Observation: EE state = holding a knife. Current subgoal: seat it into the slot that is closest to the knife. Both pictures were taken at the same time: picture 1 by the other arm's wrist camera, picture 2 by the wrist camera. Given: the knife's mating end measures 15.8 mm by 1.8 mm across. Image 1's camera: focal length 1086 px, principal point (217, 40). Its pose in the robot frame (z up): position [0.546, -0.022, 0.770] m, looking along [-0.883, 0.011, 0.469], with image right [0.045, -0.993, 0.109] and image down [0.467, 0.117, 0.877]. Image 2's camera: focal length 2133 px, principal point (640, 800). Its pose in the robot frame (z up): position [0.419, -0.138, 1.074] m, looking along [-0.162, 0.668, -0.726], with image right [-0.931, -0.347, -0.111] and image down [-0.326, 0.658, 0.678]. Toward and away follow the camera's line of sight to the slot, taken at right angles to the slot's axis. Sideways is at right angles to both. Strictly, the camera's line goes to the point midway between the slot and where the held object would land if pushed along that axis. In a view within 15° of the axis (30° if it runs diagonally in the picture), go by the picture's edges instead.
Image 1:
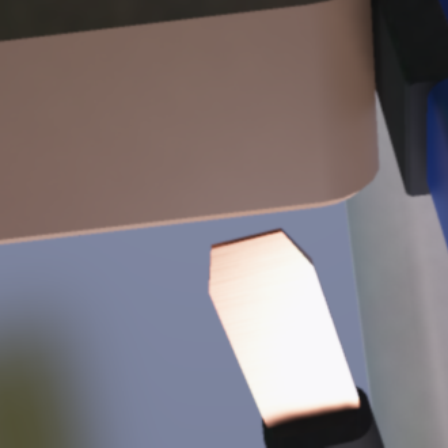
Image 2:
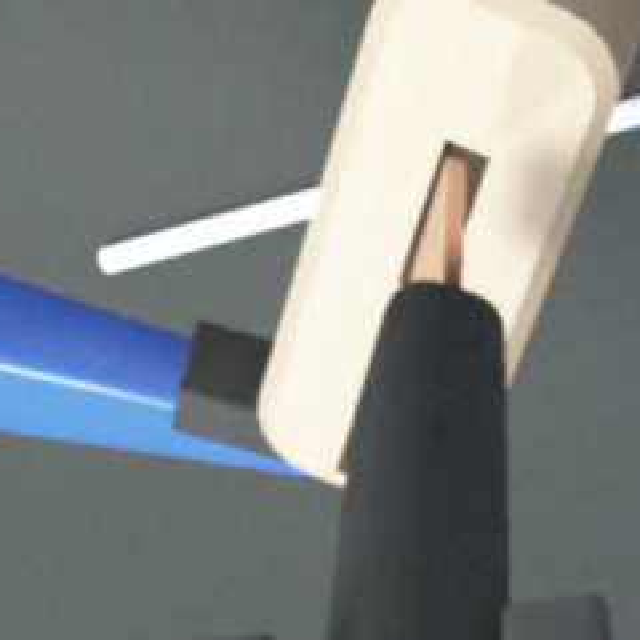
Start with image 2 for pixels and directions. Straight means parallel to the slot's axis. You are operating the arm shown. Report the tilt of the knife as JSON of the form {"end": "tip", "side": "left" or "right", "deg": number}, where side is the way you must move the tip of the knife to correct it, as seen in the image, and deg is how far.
{"end": "tip", "side": "right", "deg": 7.3}
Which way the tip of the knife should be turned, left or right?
It should be turned to the right.
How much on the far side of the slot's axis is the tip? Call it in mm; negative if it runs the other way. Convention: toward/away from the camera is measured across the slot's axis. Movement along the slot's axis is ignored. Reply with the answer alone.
-9
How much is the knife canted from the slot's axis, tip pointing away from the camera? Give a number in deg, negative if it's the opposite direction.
10.9
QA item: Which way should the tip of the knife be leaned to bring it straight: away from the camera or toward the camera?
The tip should be leaned 10.9° toward the camera.
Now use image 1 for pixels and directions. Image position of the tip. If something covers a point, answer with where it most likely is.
(246, 238)
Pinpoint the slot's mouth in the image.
(175, 172)
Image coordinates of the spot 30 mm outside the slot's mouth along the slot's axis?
(200, 338)
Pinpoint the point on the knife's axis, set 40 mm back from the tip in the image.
(310, 405)
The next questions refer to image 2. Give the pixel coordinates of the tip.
(436, 204)
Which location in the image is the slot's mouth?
(442, 222)
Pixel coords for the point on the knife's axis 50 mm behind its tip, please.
(425, 408)
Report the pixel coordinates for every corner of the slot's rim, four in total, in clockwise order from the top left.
(444, 138), (491, 157), (440, 301), (396, 283)
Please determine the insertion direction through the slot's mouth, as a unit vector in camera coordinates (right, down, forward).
[0.14, -0.67, 0.73]
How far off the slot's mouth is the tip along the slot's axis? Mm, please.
12 mm
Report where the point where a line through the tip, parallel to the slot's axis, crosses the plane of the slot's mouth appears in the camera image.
(459, 153)
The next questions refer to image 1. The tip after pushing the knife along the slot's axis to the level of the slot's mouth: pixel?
(237, 167)
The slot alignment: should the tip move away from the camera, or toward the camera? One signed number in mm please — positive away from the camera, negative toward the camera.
1
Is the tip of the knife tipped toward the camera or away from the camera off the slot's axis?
toward
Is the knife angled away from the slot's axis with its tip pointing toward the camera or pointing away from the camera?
toward
